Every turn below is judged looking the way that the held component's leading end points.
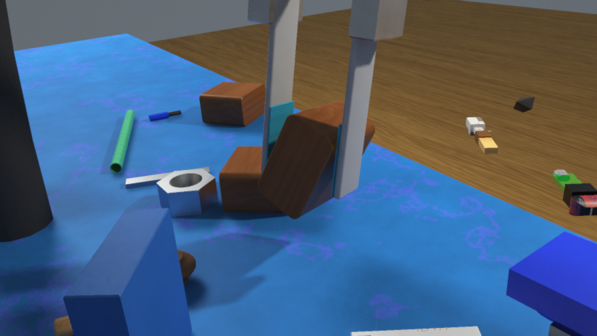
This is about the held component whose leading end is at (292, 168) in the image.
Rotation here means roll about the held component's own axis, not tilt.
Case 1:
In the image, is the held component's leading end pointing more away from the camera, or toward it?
toward
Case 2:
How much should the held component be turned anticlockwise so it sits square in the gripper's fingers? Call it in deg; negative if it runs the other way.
-21
